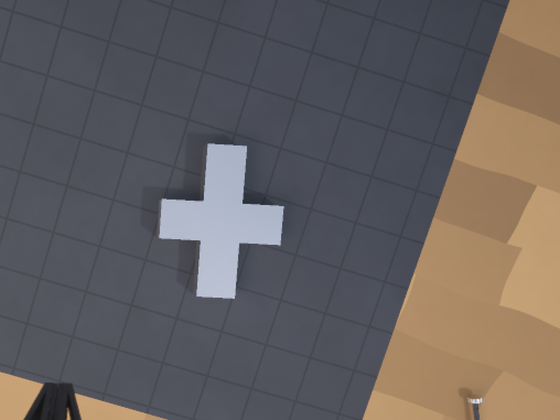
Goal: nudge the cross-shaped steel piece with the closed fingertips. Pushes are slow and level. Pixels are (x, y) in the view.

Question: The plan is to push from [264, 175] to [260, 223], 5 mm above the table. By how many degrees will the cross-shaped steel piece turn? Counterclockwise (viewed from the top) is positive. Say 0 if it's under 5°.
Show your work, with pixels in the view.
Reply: In the view, it goes mostly down.
The center of mass is at [219, 222].
The push's line passes right of the center of mass.
Pushing down, right of the center of mass, turns it clockwise.
Answer: -18
